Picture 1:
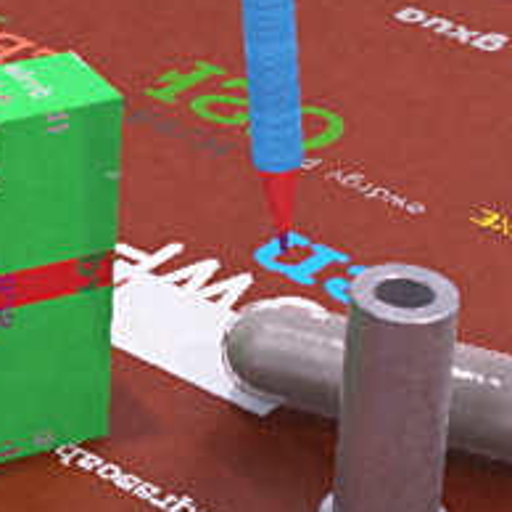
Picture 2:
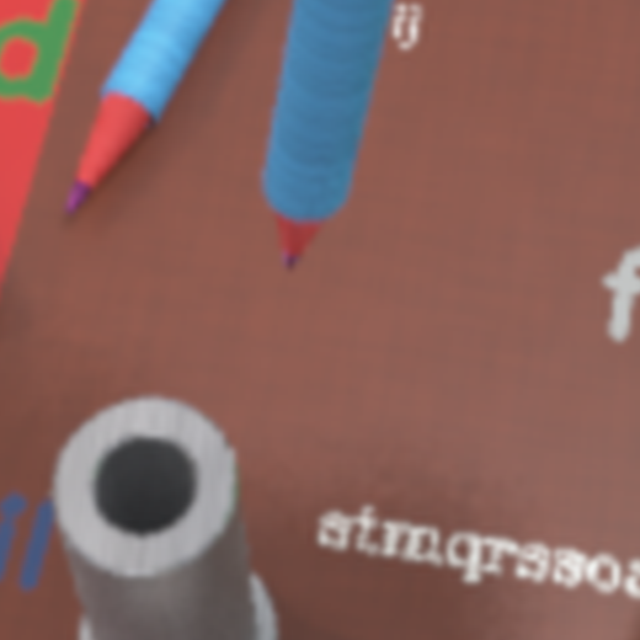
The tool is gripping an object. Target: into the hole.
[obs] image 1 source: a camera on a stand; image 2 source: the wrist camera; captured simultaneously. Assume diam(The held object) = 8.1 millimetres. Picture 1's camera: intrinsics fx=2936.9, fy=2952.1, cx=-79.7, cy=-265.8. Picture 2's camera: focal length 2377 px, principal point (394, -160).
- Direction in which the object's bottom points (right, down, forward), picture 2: [-0.13, 0.60, 0.79]
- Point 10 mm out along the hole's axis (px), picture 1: (408, 238)
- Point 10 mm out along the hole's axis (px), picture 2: (135, 441)
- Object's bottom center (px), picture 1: (284, 253)
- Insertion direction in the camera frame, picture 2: [0.00, 0.61, 0.79]
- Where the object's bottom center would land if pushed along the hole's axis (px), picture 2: (293, 315)
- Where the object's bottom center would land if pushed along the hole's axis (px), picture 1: (280, 313)
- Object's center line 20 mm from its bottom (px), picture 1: (276, 140)
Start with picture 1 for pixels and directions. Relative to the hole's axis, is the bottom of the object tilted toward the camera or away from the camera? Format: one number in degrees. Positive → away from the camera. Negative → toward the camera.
-3
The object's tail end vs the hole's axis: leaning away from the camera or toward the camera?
Away
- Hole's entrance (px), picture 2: (144, 483)
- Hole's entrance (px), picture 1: (404, 291)
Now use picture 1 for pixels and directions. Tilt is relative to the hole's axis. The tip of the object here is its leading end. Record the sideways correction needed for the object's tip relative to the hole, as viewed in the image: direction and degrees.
Left, 7°
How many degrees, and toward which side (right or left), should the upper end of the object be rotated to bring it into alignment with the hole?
7° to the right
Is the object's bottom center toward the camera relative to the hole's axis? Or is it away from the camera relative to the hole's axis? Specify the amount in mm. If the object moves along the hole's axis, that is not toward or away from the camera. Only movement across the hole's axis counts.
11.0 mm toward
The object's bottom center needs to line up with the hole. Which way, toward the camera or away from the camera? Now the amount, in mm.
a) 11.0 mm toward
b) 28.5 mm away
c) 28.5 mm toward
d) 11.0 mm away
d
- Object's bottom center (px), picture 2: (289, 265)
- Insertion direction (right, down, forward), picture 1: [-0.02, 0.94, 0.35]
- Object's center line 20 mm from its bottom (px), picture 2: (310, 164)
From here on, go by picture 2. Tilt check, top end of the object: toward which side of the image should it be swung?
Left
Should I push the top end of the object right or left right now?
Left
